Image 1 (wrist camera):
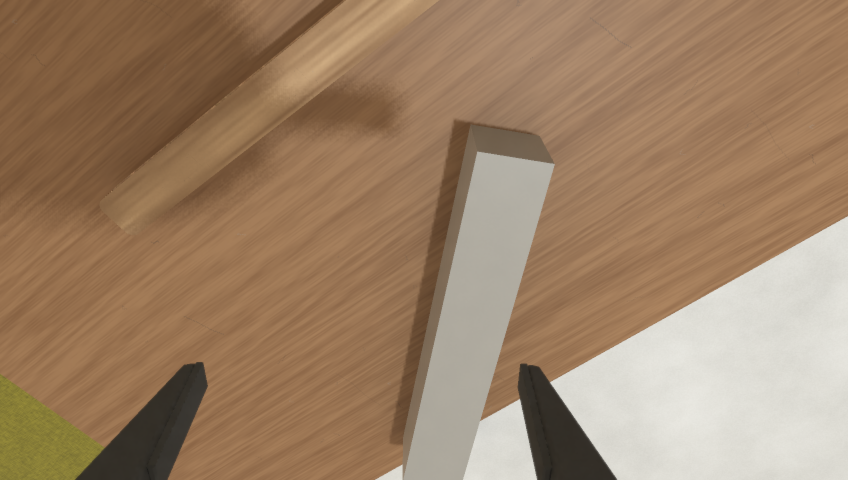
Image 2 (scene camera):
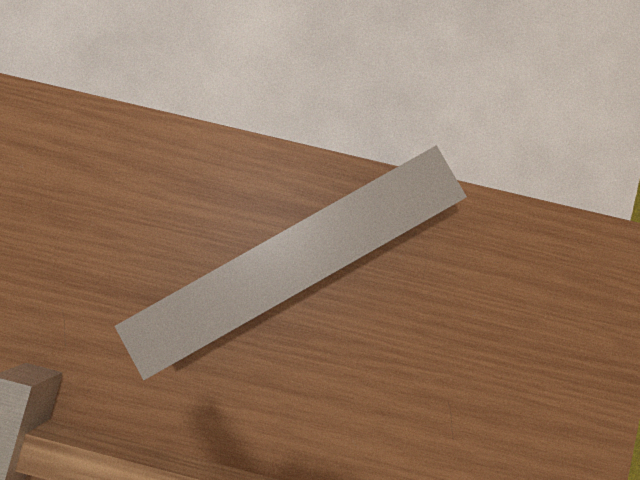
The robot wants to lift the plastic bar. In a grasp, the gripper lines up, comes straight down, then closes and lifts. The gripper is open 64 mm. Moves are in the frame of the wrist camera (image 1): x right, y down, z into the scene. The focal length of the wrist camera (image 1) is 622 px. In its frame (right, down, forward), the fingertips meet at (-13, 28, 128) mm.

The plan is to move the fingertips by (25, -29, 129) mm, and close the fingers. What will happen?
It's held firmly, and lifts cleanly.

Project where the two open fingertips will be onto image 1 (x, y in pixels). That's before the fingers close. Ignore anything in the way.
(375, 236) and (530, 237)

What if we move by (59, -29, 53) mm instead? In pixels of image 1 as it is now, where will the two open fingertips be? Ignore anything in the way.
(473, 232) and (693, 234)

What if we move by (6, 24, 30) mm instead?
(269, 441) and (522, 442)

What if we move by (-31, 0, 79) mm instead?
(197, 322) and (390, 323)

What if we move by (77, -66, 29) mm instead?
(552, 85) and (805, 88)
